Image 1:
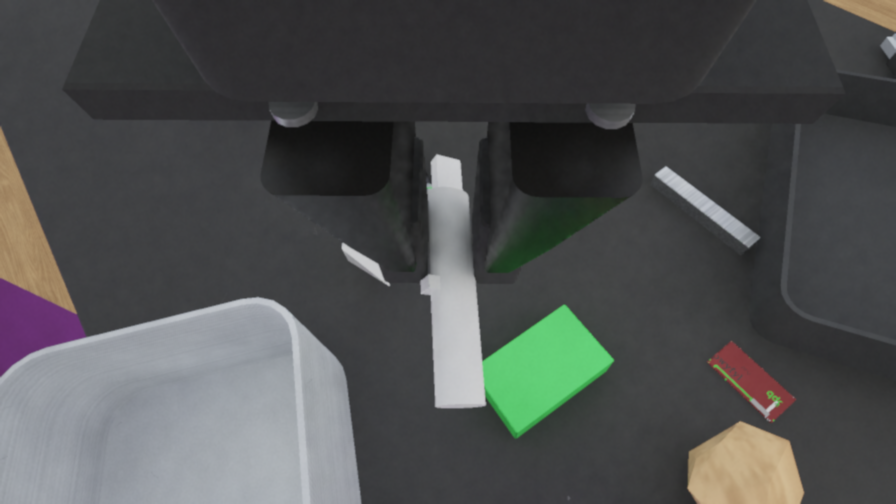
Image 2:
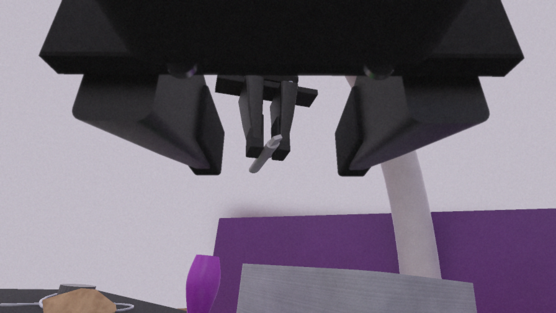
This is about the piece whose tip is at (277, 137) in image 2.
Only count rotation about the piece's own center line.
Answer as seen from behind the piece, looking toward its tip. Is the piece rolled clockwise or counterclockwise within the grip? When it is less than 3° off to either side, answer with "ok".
Clockwise
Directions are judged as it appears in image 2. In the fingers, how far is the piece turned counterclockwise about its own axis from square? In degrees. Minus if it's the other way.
27.2
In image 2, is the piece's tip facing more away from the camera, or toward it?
Toward
